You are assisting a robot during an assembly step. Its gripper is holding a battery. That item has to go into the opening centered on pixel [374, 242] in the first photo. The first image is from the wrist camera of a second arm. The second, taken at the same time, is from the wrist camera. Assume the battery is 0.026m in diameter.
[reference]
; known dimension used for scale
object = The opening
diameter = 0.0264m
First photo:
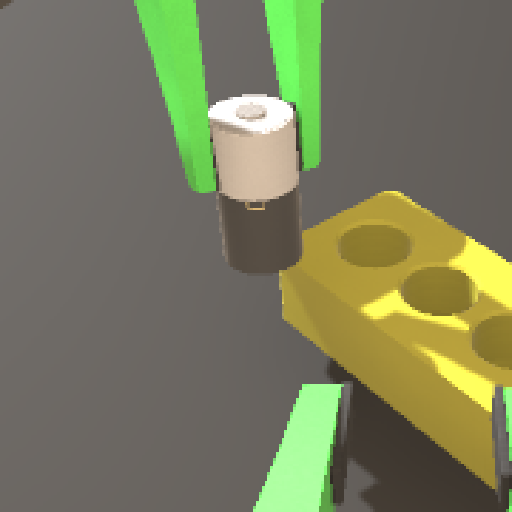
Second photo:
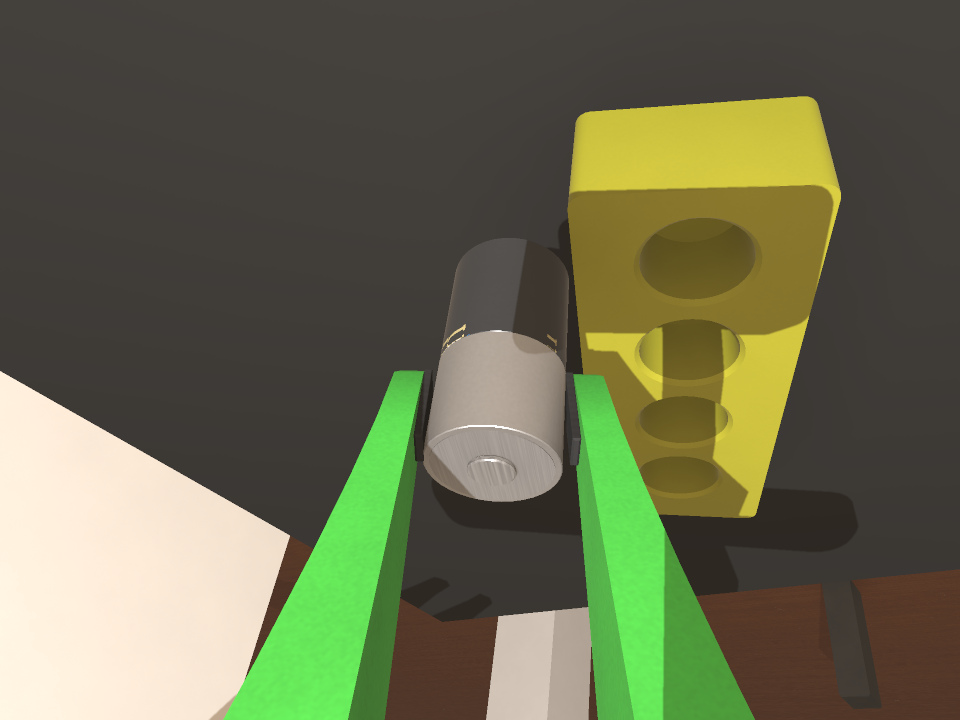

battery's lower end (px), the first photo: [263, 252]
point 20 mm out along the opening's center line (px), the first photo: [374, 195]
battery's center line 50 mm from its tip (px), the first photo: [250, 113]
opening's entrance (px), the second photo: [696, 264]
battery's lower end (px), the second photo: [511, 280]
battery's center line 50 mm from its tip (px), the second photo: [491, 467]
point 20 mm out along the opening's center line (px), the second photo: [700, 329]
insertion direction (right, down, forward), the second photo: [0.13, -0.78, 0.61]
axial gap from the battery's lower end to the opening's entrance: 12 mm
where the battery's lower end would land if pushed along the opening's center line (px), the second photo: [517, 244]
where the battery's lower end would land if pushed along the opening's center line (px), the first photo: [266, 280]

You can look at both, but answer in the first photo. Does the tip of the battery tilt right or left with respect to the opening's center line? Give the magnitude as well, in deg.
0°

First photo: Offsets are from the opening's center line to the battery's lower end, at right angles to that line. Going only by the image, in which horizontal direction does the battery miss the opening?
Leftward

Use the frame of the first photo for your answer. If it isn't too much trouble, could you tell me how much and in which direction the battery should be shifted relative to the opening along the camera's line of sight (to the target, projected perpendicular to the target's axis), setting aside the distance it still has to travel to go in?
18 mm away from the camera

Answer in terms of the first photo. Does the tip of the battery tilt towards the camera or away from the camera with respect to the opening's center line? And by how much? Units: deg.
towards, 3°

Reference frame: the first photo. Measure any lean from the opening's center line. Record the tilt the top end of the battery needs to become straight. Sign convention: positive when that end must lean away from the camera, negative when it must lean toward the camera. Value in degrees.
-3°
